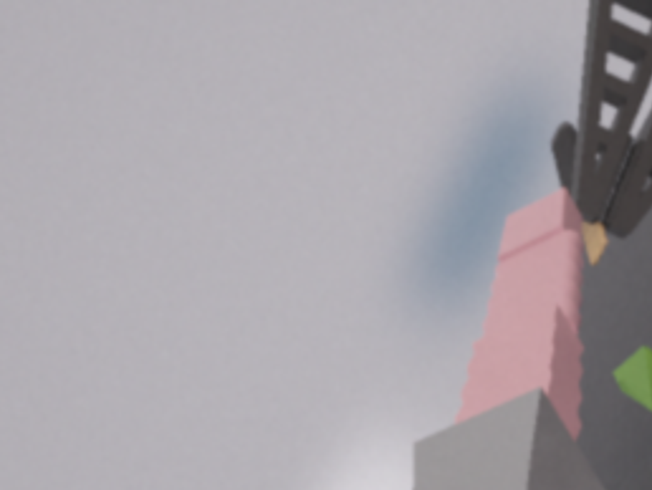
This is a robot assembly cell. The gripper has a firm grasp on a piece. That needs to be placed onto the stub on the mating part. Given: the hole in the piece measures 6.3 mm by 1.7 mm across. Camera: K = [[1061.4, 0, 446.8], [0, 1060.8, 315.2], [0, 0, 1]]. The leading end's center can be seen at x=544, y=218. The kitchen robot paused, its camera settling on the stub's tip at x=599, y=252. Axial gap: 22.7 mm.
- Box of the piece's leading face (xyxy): [505, 186, 584, 249]
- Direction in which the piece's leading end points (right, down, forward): [0.13, -0.43, 0.89]
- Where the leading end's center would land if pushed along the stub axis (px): x=541, y=192
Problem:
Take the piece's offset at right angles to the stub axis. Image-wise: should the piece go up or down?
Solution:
Down
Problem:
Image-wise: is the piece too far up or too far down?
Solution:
Too far up
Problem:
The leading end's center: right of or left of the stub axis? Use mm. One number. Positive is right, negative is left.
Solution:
-12
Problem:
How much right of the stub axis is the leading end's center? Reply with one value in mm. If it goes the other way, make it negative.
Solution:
-12
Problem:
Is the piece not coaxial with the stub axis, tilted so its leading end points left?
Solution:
No
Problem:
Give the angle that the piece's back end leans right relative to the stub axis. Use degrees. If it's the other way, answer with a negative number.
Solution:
-4
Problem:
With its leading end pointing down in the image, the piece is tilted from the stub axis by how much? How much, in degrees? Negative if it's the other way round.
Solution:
-8
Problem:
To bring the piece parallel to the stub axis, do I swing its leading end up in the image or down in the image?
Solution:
Down
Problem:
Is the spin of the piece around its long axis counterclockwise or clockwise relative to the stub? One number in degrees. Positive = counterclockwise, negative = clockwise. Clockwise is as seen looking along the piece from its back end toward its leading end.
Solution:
-36
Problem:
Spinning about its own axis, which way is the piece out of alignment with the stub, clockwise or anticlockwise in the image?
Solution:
It's out clockwise.
